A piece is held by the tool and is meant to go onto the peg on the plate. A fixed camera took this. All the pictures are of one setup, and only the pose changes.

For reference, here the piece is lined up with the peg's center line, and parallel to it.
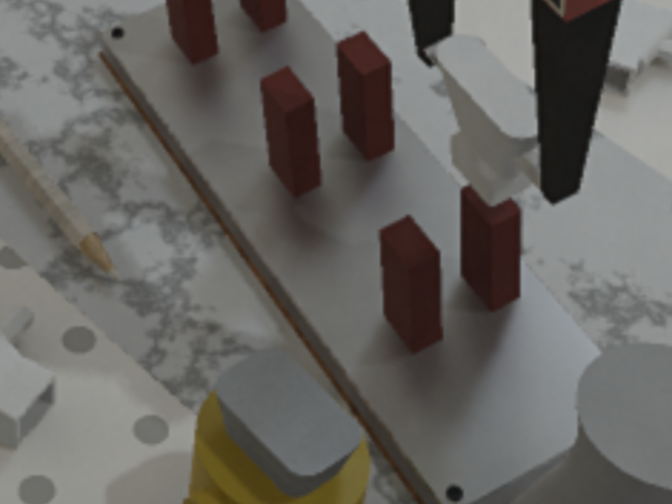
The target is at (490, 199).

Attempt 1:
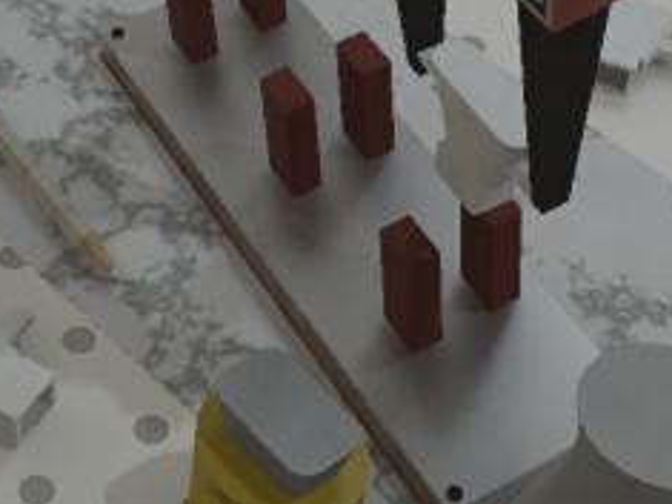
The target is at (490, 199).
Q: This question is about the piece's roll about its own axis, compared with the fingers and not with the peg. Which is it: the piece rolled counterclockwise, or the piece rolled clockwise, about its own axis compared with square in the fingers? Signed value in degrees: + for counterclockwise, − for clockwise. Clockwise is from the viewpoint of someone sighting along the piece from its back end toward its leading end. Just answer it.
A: 0
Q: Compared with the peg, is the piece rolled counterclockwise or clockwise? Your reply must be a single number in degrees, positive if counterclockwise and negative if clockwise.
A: 0
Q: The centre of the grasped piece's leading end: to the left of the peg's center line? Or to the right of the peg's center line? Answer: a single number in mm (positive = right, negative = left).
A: -5.1
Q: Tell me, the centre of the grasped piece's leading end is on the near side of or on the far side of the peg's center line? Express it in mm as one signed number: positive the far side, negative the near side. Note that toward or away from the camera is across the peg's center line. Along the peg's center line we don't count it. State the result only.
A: -3.4
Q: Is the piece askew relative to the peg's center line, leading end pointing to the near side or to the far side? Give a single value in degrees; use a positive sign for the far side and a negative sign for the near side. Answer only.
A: -1
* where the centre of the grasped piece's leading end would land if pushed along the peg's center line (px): (473, 207)

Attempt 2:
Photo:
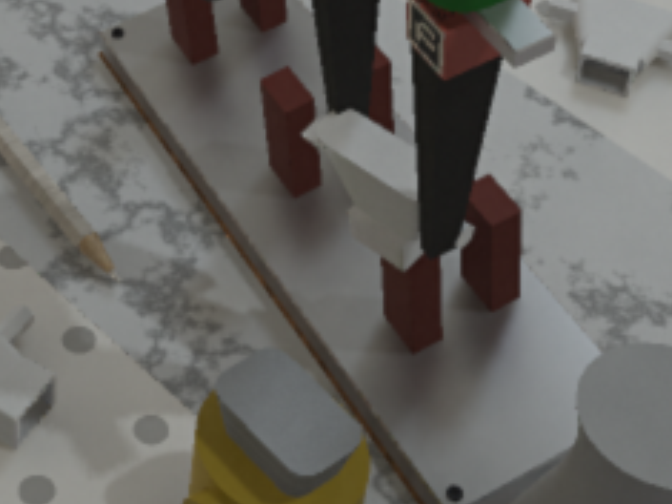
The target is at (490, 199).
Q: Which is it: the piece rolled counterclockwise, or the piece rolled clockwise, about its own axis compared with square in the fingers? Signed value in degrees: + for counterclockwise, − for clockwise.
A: 17
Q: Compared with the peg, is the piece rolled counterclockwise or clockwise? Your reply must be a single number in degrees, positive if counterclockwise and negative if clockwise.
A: 17
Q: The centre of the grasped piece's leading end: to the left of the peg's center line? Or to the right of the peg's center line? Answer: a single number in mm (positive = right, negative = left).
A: -29.2
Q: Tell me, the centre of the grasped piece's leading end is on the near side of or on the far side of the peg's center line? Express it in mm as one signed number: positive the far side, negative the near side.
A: -17.2
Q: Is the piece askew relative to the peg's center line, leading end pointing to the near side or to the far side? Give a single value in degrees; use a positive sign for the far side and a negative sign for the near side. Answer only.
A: 1
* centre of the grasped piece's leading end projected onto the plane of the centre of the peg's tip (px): (393, 245)

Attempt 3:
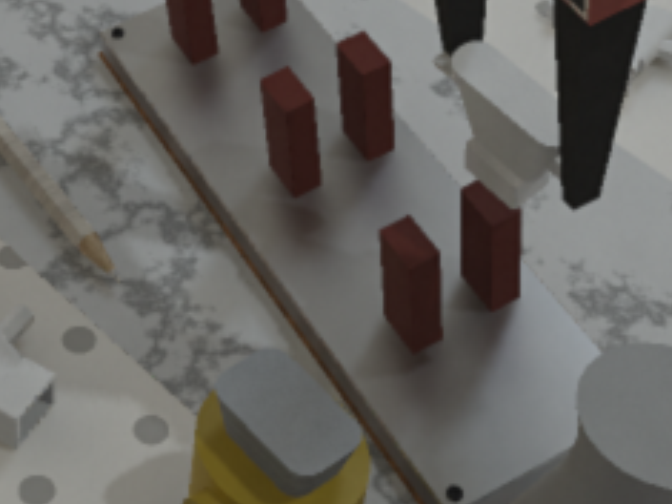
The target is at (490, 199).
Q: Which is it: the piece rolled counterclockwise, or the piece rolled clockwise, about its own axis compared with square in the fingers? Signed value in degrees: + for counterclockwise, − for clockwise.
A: 10
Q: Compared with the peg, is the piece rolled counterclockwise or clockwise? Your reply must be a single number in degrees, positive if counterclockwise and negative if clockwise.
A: 10
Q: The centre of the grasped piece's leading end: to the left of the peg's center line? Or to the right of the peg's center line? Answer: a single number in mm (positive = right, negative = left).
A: 4.4
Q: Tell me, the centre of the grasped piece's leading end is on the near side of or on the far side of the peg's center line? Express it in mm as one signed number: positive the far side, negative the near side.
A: -2.4
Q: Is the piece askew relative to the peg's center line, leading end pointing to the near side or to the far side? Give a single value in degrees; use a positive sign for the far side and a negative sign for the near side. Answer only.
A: 4
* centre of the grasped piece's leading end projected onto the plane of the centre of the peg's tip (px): (505, 206)

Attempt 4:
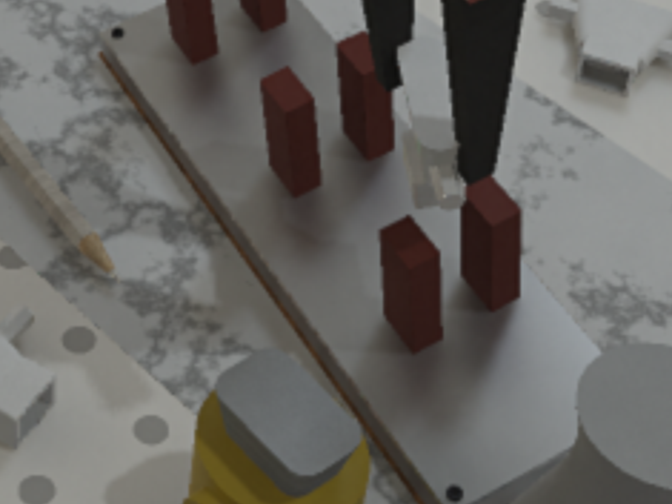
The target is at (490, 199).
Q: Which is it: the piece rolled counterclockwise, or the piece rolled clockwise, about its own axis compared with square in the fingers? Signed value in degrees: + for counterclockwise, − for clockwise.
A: -23
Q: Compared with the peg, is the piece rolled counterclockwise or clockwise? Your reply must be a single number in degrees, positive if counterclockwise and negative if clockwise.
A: -23
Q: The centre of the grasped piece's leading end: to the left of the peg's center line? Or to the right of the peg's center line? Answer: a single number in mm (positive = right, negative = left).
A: -17.1
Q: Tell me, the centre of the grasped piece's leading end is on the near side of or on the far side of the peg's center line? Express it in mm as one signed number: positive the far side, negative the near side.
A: 1.0
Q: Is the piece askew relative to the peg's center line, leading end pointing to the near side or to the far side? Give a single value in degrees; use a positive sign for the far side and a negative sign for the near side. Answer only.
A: 0
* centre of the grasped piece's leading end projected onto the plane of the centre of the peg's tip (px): (433, 196)

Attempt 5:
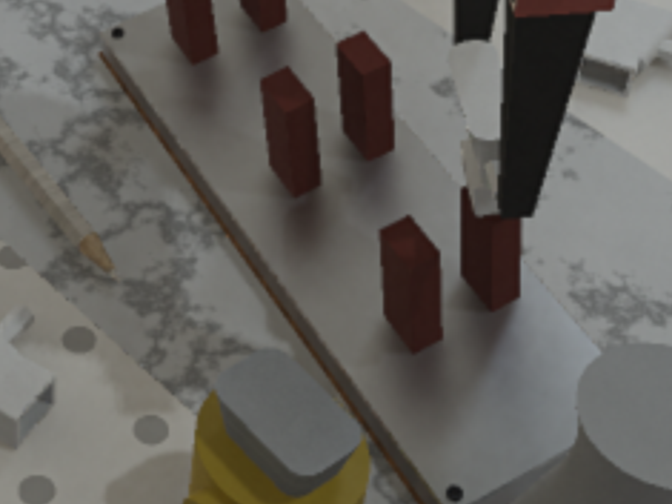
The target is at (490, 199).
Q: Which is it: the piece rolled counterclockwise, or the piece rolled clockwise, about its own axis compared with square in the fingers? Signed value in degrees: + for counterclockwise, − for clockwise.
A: 0
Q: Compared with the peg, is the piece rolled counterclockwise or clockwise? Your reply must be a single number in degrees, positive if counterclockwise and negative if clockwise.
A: -23
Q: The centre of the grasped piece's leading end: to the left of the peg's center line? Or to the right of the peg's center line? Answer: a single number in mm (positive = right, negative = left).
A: 0.9
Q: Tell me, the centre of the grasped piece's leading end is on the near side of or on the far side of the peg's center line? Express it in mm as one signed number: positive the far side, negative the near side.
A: -1.5
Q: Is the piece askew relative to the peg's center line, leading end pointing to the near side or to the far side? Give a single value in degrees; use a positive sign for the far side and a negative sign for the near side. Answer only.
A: -7
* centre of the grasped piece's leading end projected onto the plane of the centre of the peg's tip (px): (494, 203)

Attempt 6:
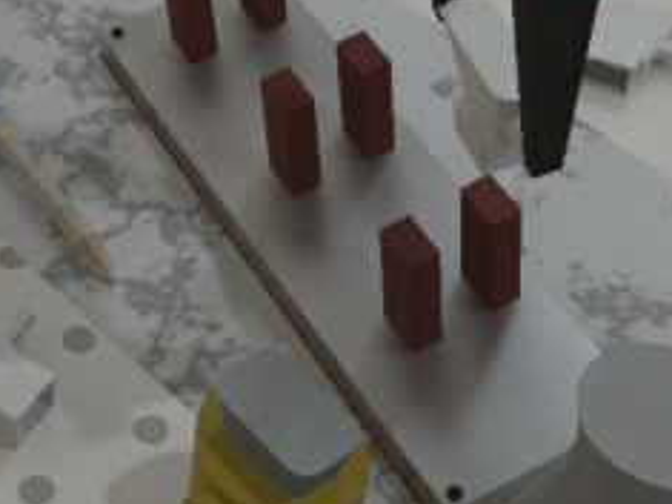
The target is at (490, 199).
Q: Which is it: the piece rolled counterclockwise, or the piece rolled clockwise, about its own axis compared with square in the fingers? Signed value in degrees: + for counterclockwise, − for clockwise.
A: 0
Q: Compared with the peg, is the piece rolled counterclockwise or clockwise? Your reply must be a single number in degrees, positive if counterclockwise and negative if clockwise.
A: -11
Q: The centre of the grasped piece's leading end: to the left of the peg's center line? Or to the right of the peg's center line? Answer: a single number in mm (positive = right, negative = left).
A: 0.2
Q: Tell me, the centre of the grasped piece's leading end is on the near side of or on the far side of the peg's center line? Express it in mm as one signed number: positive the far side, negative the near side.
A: -2.7
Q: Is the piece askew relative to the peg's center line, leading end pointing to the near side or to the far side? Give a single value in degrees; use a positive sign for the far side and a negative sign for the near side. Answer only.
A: -3
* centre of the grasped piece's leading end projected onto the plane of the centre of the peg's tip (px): (491, 206)

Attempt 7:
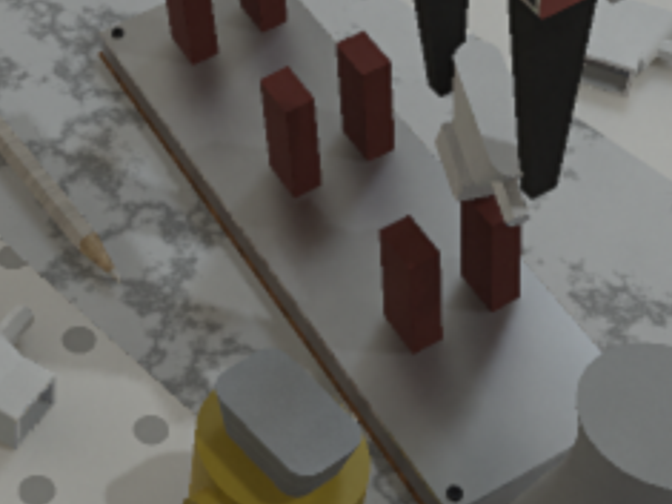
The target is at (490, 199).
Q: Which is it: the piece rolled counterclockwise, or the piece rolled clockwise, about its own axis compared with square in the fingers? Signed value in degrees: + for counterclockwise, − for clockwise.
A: -14
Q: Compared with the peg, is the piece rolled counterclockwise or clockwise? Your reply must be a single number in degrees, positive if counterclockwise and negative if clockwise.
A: -14
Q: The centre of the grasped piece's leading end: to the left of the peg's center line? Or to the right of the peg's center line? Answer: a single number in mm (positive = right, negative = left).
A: -7.0
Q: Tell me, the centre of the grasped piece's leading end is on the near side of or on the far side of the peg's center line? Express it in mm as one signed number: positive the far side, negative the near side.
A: 7.1
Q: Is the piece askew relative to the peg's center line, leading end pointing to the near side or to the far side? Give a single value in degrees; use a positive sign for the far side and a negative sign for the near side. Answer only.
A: 14
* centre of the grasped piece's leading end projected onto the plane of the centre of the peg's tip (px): (467, 180)
